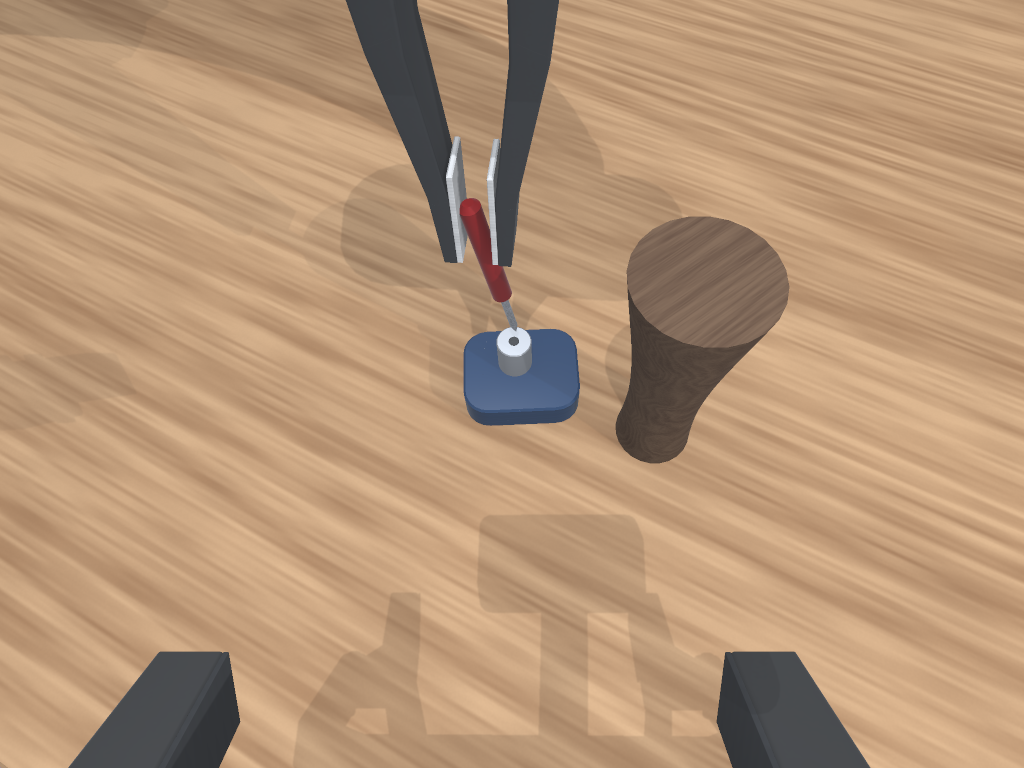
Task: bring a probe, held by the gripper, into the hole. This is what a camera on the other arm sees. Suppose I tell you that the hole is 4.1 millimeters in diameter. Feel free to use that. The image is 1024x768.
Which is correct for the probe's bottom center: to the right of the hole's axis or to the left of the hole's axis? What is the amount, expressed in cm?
Right, 0.10 cm
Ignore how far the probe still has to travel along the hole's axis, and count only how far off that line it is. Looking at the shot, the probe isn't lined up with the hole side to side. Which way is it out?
Right
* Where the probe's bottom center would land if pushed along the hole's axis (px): (516, 341)
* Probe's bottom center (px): (516, 331)
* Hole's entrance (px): (513, 341)
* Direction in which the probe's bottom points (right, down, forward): [0.21, 0.48, 0.85]
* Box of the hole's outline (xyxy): [508, 336, 519, 345]
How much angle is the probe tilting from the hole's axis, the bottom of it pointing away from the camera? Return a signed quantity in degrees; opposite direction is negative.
-2.7
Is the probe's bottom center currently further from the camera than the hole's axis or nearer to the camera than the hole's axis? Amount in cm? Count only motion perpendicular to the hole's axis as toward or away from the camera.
Nearer, 0.02 cm
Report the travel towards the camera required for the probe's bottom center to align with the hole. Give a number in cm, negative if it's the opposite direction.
-0.02
